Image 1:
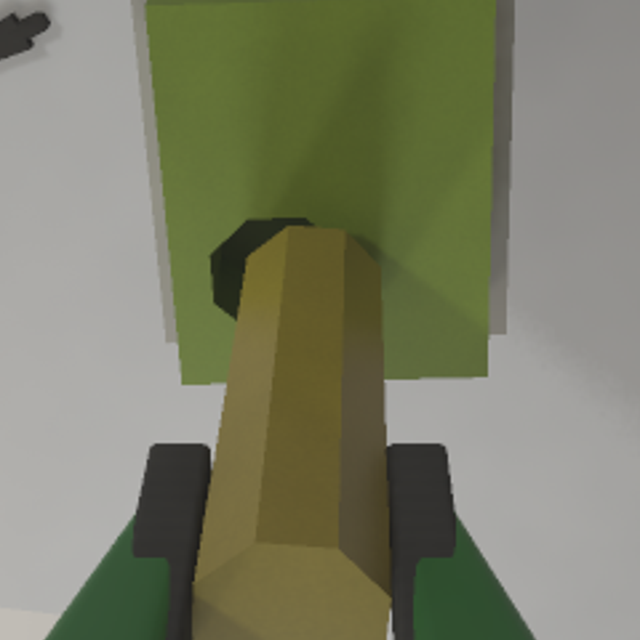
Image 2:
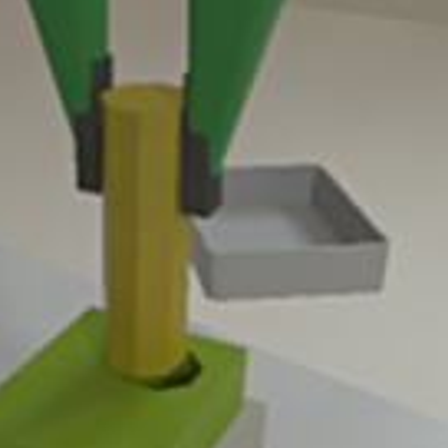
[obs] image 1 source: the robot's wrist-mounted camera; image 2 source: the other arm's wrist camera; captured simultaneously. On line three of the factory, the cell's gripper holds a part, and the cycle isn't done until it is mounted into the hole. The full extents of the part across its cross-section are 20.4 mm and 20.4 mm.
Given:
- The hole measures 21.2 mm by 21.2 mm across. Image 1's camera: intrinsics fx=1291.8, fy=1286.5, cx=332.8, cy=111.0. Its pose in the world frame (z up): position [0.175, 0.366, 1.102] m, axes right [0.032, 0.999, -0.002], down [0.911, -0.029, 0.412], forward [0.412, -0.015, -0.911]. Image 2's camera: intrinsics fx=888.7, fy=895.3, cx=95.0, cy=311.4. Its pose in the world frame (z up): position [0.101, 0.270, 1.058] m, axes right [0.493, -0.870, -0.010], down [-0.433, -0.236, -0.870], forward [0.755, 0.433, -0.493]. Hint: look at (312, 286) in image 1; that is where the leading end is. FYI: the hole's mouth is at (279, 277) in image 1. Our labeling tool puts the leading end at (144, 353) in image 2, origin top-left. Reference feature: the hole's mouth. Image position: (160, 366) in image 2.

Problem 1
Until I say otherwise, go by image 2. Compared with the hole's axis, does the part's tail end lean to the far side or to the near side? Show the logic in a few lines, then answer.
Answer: If it were straight, the part would be seen about 58° from end-on
It's seen about 56° from end-on
Its tail end leans 58 - 56 = 2° to the near side, so its leading end points to the far side
Final answer: Near side

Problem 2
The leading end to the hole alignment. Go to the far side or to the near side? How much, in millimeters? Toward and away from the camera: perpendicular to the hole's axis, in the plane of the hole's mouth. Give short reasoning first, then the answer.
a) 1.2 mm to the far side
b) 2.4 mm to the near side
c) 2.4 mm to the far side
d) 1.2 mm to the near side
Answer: Image 2: leading end at (144, 353), hole at (160, 366)
Image 1: leading end at (312, 286), hole at (279, 277)
Let g be the gap along the axis, d the offset away from image 2's camera, and s the offset to the right in image 2
s ≈ -4.5 mm
In image 2 it looks 3.3 mm out along the axis: 0.84 g + 0.54 d + 0.01 s = 3.3
In image 1 it looks 5.1 mm across the axis (right is positive): 0.53 d - 0.85 s = 5.1
Solving: g = 2.4 mm, d = 2.4 mm
Final answer: b

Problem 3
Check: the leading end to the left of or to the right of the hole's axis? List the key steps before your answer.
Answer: Leading end at (144, 353), hole at (160, 366)
Gap along the axis ≈ 2.5 mm
Pushed straight in, it lands at (143, 361)
Its miss has a component of 17.1 px left
Scale that way ≈ 3.77 px/mm
Offset = 17.1 / 3.77 = 4.5 mm
Final answer: Left
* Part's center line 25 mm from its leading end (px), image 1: (306, 379)
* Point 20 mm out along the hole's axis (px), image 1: (274, 352)
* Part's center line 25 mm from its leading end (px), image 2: (145, 270)
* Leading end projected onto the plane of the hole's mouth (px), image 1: (312, 277)

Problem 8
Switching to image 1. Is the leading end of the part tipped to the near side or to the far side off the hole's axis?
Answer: Far side

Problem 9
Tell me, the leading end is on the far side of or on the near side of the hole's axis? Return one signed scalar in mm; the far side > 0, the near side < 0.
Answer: -0.3
